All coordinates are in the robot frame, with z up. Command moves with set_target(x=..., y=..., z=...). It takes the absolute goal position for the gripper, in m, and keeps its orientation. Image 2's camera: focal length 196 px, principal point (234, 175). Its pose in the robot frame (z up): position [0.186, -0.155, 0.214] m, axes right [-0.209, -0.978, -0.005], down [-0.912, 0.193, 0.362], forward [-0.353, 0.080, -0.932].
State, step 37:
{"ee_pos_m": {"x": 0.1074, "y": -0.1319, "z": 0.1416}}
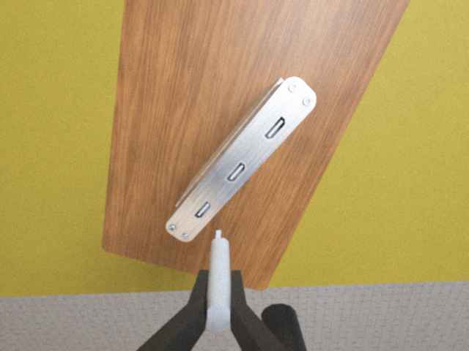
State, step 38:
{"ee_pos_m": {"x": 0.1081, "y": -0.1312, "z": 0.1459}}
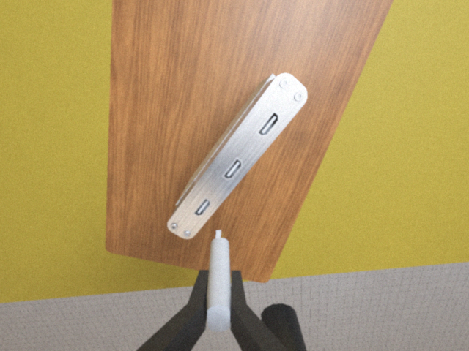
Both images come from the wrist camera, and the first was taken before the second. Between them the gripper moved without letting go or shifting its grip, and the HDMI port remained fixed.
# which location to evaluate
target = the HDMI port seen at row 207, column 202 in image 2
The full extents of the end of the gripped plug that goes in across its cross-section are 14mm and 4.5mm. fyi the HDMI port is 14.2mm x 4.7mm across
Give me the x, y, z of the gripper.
{"x": 0.1081, "y": -0.1312, "z": 0.1459}

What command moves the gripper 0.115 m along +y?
set_target(x=0.1081, y=-0.0162, z=0.1459)
